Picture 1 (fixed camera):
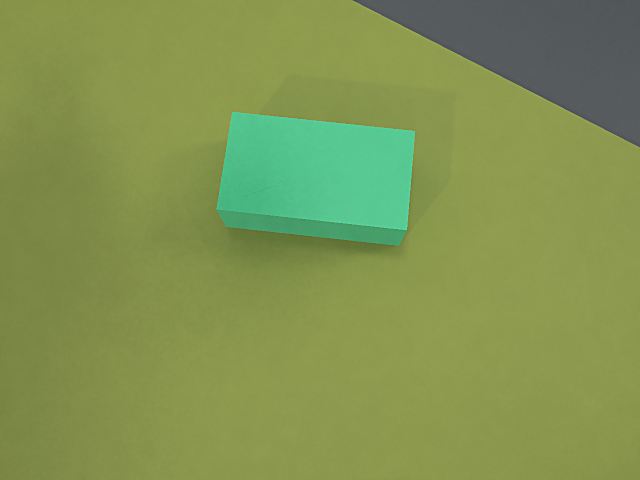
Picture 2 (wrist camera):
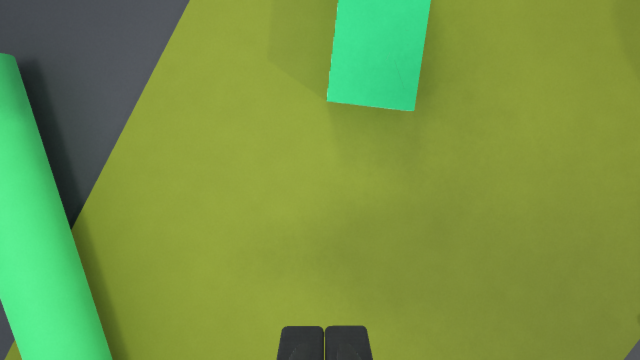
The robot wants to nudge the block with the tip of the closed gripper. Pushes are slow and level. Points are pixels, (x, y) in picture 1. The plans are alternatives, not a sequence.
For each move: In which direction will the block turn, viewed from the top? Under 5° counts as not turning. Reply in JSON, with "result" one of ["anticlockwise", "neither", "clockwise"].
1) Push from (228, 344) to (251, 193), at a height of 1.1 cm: {"result": "clockwise"}
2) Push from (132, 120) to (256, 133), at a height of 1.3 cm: {"result": "clockwise"}
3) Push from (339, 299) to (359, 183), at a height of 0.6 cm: {"result": "anticlockwise"}
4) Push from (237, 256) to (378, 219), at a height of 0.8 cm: {"result": "anticlockwise"}
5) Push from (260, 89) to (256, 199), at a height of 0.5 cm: {"result": "anticlockwise"}
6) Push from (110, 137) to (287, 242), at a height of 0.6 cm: {"result": "anticlockwise"}
